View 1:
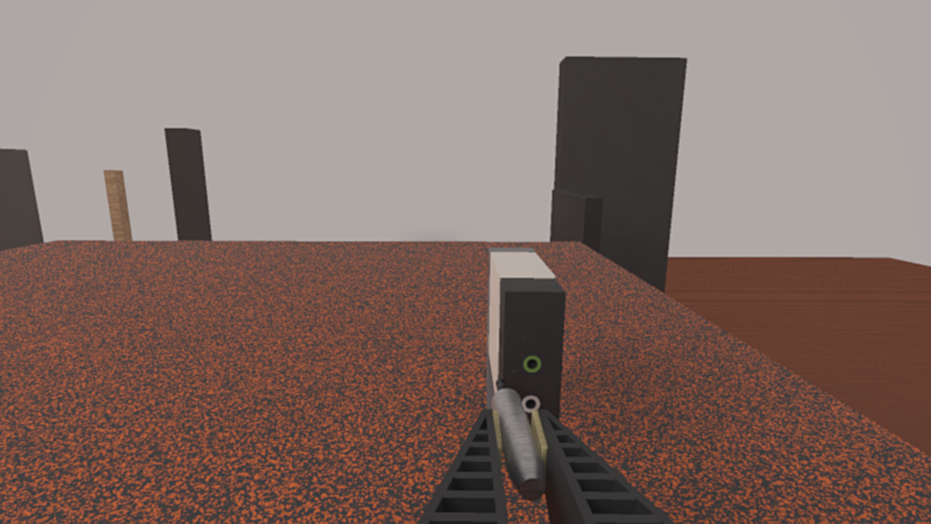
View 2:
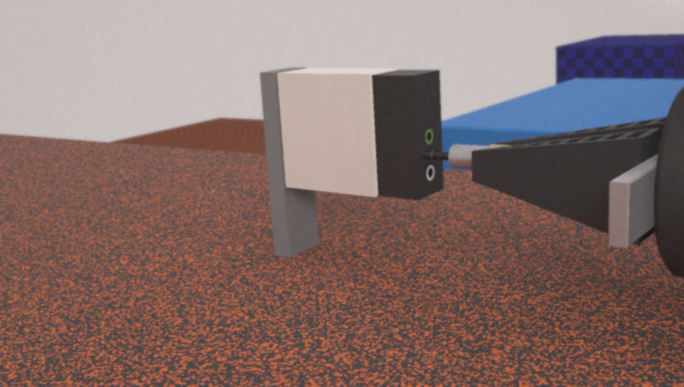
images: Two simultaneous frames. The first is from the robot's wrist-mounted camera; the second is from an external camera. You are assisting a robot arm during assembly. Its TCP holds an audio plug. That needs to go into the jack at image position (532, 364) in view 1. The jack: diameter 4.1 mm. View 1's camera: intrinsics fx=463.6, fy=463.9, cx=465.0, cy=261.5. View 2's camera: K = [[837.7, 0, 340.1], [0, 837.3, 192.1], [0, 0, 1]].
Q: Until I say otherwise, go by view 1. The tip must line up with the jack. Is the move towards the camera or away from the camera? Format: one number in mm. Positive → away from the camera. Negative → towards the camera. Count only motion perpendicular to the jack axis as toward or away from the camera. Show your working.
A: View 1: tip at (500, 382), jack at (532, 364)
View 2: tip at (422, 154), jack at (429, 136)
Let g be the gap along the axis, d the offset away from view 1's camera, and s the offset to the right in view 1
s ≈ -12.8 mm
In view 1 it looks 2.4 mm out along the axis: 0.43 g + 0.9 d + 0.08 s = 2.4
In view 2 it looks -2.1 mm out along the axis: 0.86 g + 0.23 d + 0.45 s = -2.1
Solving: g = 3.7 mm, d = 2.0 mm
So: -2.0
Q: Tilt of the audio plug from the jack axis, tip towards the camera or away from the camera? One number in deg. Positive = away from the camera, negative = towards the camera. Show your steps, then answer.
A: If it were straight, the audio plug would be seen about 27° from end-on
It's seen about 27° from end-on
Its tail end leans 27 - 27 = 0°
So: 0
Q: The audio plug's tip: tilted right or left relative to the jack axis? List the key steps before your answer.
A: Tip at (500, 382)
50 mm back along its center line: (527, 473)
If it were straight, that would be at (516, 474)
The difference has a component of 10.2 px right
At about 3.99 px/mm, that's 10.2 / 3.99 = 2.6 mm
Its tail end leans asin(2.6 / 50) = 3° that way, so its tip points left
So: left
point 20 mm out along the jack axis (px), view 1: (541, 390)
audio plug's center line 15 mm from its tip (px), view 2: (456, 156)
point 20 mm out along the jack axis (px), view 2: (471, 139)
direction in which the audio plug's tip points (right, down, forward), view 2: [-0.84, -0.08, 0.54]
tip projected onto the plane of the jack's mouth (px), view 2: (415, 154)
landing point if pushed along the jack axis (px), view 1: (499, 377)
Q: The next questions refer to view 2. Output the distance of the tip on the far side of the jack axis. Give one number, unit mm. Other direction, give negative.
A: -10.4
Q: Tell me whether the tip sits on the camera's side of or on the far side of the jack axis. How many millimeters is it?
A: 10.4 mm to the camera's side
